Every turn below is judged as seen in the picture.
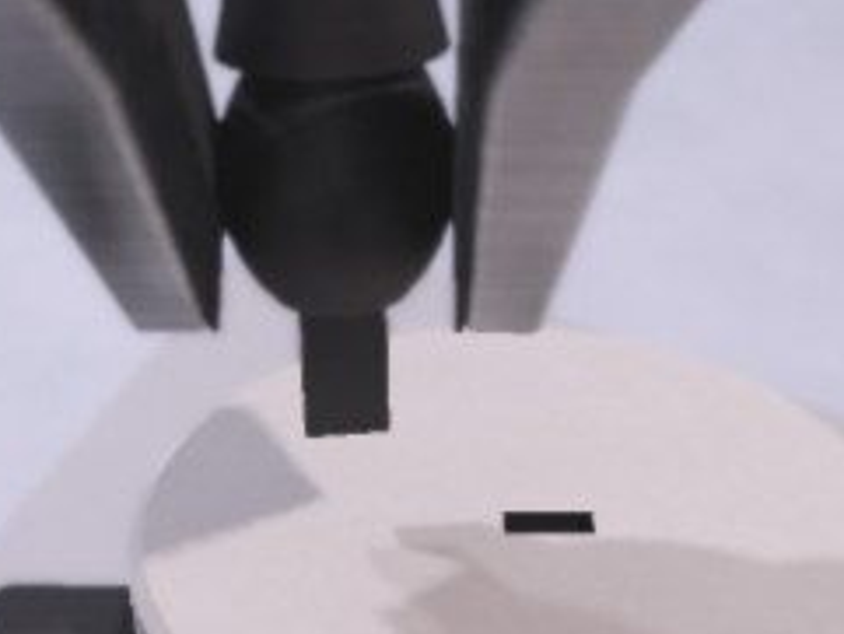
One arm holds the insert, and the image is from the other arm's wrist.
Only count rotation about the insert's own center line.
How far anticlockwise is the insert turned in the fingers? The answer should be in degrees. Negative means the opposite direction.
8

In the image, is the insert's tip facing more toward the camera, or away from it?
Away
